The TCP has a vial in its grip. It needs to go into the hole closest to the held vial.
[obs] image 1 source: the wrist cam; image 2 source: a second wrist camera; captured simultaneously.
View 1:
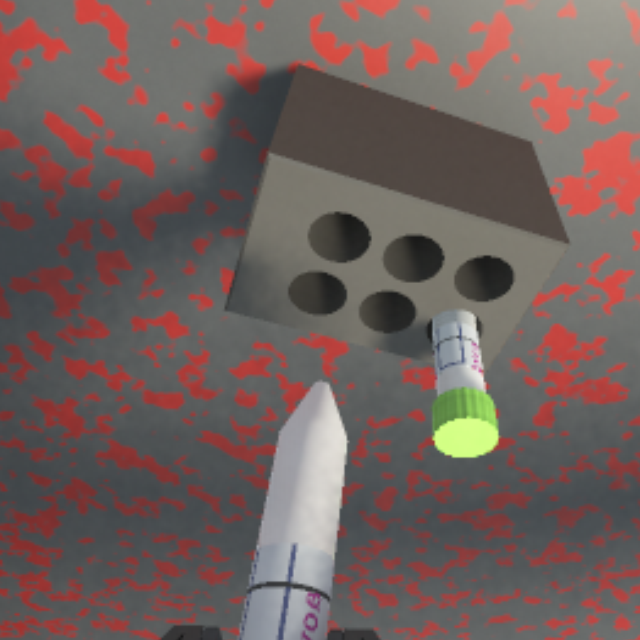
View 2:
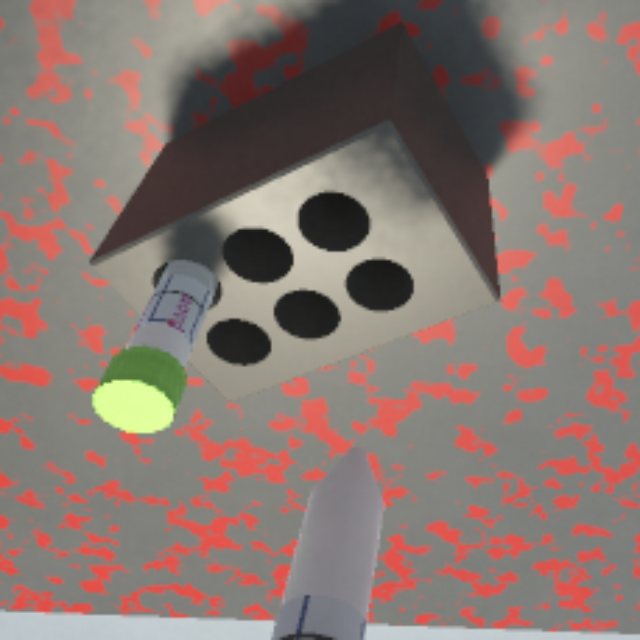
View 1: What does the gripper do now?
Swing the vial's rear end 7.2° toward the viewer, pivoting on its tip. Then slide it straight in.

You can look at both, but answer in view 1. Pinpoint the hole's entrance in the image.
(339, 238)

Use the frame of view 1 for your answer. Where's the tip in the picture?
(321, 385)

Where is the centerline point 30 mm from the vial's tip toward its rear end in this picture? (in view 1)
(293, 568)

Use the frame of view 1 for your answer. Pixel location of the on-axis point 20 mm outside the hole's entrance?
(332, 295)

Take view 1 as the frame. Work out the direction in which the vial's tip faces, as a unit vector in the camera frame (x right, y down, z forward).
[0.06, -0.67, 0.74]

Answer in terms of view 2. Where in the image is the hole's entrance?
(379, 285)

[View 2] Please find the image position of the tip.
(357, 452)

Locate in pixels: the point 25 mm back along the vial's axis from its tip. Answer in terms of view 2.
(327, 595)

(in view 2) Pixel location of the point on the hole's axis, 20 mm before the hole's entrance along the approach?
(372, 354)

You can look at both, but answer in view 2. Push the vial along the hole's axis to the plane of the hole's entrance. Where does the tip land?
(376, 283)

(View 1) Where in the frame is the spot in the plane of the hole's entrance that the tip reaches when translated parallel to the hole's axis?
(339, 241)

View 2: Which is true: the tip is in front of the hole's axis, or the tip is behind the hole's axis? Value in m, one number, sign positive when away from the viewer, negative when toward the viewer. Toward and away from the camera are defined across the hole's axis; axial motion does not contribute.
-0.0006

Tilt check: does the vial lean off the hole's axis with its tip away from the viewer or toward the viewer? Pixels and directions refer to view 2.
away
